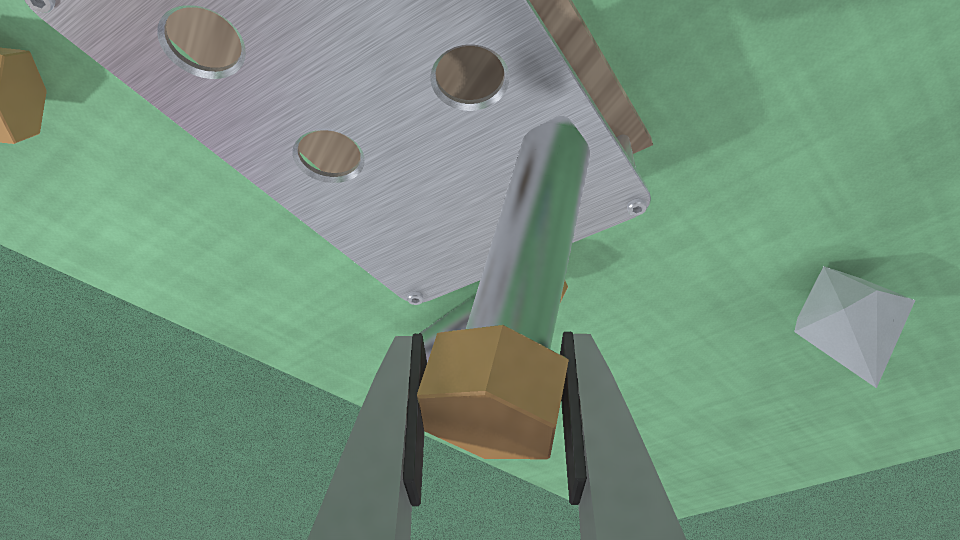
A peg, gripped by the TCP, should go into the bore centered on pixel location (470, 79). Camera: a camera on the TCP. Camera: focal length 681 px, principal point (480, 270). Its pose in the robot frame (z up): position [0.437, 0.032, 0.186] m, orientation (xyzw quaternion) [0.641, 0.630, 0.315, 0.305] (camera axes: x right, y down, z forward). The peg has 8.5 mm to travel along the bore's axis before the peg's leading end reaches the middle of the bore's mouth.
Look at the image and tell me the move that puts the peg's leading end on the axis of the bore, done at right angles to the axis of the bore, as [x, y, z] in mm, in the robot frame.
[-8.8, -24.2, 0.0]

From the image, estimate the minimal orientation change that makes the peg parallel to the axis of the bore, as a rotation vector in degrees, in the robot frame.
[-15, -1, 0]

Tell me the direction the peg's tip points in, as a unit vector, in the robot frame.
[-0.01, 0.25, -0.97]

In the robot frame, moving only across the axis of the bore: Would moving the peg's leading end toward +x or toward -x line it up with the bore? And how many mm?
-x, 9 mm

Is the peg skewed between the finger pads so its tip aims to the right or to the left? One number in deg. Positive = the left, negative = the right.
-14

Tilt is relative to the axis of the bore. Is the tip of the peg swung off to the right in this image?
Yes.

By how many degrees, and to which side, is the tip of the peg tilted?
15° to the right

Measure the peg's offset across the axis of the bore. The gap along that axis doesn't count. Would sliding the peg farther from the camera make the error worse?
Yes

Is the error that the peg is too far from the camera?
Yes
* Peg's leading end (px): (562, 124)
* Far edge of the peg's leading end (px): (562, 133)
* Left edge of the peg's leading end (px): (551, 123)
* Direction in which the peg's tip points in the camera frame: [0.23, -0.77, 0.59]
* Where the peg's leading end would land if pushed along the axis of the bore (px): (559, 104)
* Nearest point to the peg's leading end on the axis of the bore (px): (470, 99)
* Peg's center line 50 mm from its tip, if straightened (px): (583, 273)
